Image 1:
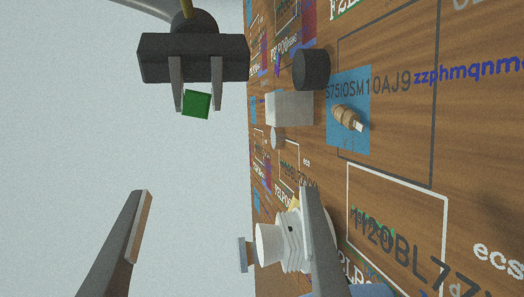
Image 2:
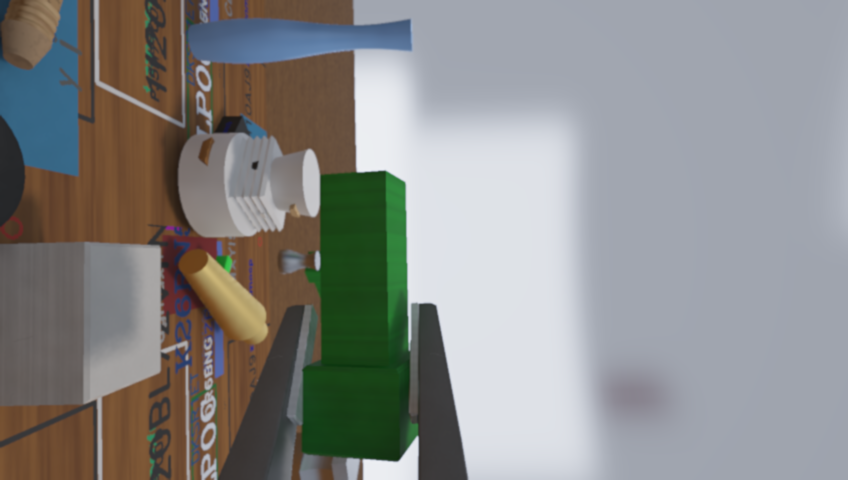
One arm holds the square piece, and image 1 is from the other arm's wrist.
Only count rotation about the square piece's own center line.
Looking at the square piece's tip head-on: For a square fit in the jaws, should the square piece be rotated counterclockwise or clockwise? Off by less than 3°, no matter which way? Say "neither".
Counterclockwise
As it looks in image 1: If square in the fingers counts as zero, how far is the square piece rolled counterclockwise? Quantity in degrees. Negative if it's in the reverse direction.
-13
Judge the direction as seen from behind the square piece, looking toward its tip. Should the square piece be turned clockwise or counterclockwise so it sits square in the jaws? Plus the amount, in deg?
13° clockwise
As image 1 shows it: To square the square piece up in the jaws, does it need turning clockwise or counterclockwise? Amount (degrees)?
13° counterclockwise
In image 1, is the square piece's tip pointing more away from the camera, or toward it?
Toward
